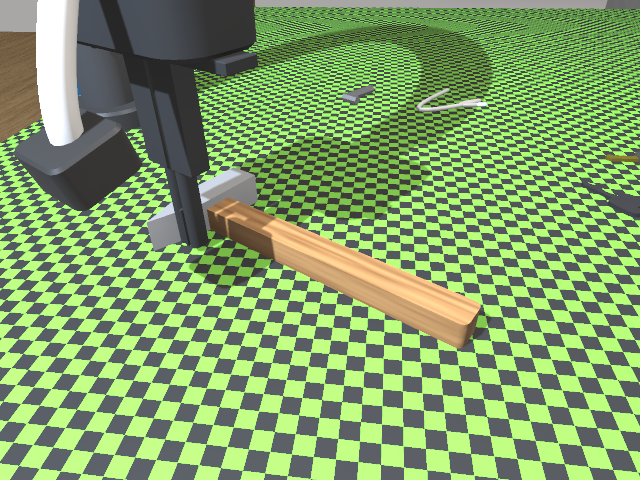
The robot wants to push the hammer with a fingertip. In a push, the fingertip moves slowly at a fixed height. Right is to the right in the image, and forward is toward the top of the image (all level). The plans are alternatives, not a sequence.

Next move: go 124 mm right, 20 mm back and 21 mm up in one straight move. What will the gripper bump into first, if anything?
The hammer

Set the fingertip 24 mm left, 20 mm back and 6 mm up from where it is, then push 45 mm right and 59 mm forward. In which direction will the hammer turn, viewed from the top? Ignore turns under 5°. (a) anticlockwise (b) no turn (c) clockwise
b

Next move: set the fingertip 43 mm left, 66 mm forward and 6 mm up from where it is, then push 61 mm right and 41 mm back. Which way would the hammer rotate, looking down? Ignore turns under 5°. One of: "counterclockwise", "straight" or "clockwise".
straight

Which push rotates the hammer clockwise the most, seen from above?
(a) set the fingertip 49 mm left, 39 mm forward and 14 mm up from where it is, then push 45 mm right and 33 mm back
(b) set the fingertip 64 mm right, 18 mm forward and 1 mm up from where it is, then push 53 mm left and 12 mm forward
(b)

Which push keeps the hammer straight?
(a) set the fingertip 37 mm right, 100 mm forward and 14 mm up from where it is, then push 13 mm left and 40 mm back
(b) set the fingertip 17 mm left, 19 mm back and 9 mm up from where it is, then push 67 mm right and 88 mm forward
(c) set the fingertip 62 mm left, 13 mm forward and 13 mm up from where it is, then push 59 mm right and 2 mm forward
(a)
